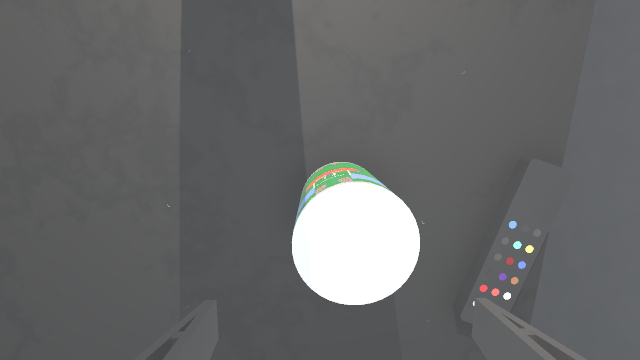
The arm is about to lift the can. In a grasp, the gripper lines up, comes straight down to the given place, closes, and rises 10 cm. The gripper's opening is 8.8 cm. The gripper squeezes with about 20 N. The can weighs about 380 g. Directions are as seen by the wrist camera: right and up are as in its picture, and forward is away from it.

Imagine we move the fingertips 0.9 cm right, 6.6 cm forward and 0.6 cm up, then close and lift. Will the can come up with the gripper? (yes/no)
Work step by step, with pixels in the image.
Open fingertips: [272, 255] and [430, 254]
Their height above the table: 11.7 cm
Way in: clear.
Between the pads: nothing. They close 0.7 cm short of it.
Answer: no
